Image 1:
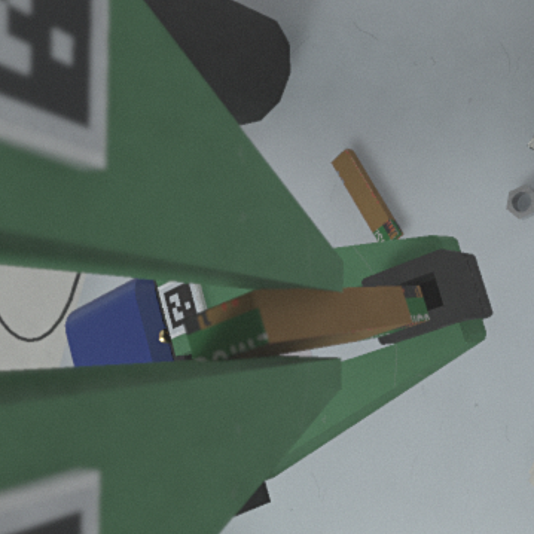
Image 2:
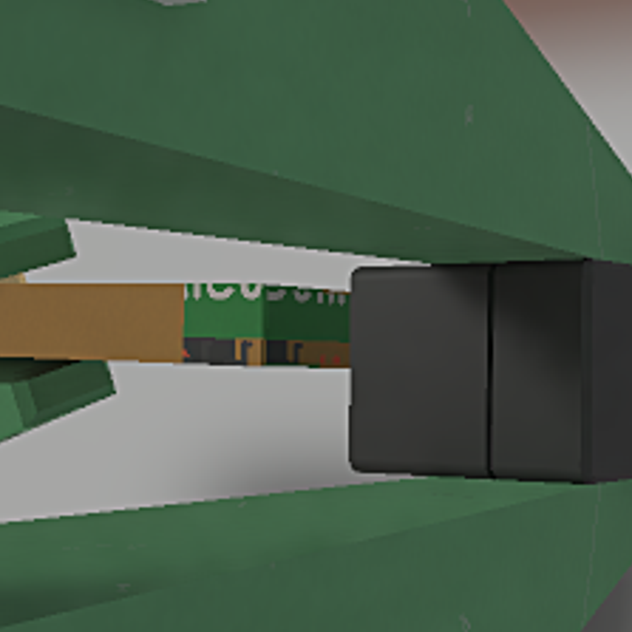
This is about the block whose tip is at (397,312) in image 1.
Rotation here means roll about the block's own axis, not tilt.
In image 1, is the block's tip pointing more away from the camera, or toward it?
Away
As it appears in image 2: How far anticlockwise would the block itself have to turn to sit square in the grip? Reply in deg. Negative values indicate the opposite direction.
18.6
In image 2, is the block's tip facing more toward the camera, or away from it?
Toward
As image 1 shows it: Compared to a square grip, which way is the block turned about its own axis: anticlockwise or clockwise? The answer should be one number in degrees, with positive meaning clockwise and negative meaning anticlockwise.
-18.6
